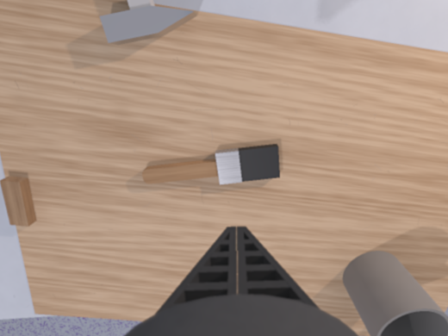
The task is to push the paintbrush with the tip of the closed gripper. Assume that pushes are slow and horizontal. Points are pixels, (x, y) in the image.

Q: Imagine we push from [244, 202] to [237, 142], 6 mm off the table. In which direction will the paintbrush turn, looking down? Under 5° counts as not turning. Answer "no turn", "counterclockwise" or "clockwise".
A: counterclockwise
